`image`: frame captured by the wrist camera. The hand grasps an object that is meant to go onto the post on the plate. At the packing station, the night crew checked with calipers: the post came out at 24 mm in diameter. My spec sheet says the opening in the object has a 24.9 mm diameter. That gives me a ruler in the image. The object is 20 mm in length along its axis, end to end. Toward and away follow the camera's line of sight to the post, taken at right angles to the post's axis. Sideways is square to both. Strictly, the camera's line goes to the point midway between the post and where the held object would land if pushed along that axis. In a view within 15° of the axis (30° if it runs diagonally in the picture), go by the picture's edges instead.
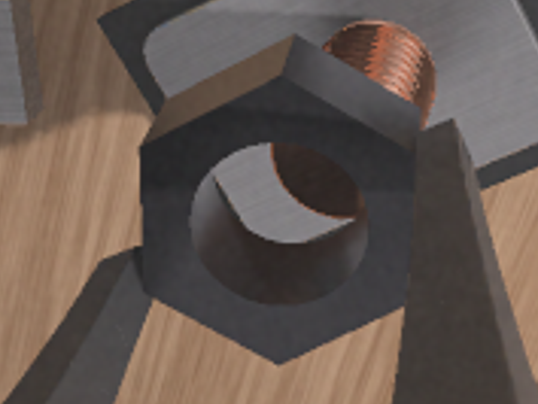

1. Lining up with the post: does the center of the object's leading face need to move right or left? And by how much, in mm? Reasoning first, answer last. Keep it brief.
Leading end at x=293, y=170, post at x=338, y=157
Gap along the axis ≈ 10.2 mm
Pushed straight on, it lands at x=307, y=144
Its miss has a component of 33.6 px left
Scale that way ≈ 6.17 px/mm
Offset = 33.6 / 6.17 = 5.4 mm
Answer: right, 5.4 mm
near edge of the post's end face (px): x=366, y=103
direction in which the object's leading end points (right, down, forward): [-0.01, -0.31, 0.95]
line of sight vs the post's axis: 27°
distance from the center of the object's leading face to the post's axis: 5.5 mm
